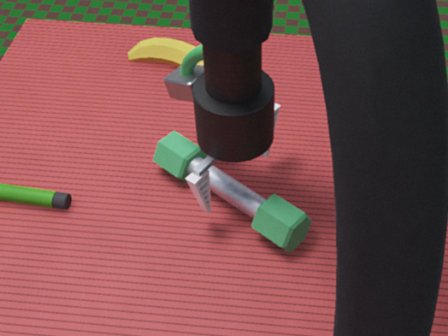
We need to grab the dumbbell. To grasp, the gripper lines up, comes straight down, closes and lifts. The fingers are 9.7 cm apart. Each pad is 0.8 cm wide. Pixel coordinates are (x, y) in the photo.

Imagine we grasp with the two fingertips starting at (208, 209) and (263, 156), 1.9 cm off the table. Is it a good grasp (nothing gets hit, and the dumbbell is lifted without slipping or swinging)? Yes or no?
Yes
